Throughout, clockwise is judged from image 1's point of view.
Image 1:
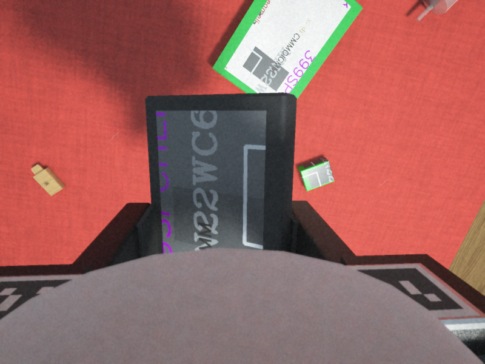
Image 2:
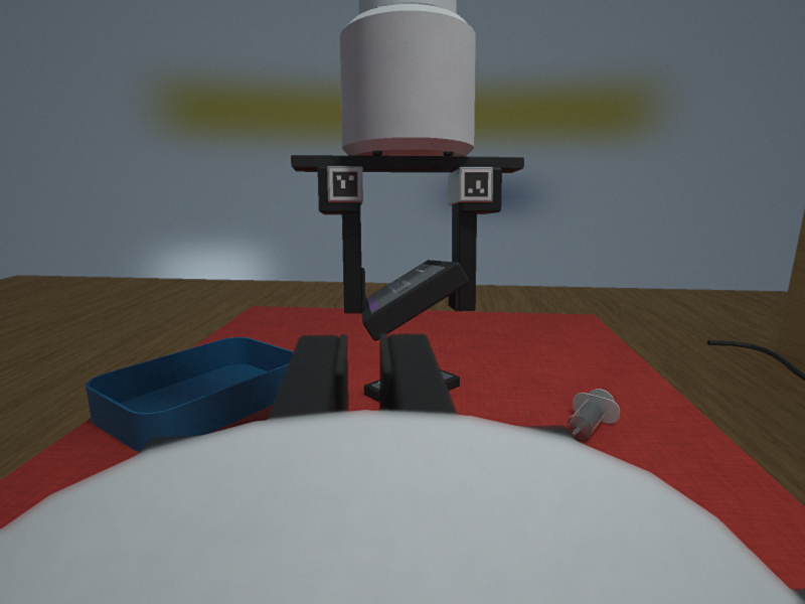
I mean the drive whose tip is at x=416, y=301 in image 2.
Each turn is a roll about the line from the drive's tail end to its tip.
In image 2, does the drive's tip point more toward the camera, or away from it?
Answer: Toward

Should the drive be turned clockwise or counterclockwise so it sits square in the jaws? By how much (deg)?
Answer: 31° counterclockwise

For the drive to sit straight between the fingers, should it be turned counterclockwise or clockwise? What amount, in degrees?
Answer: 31° counterclockwise
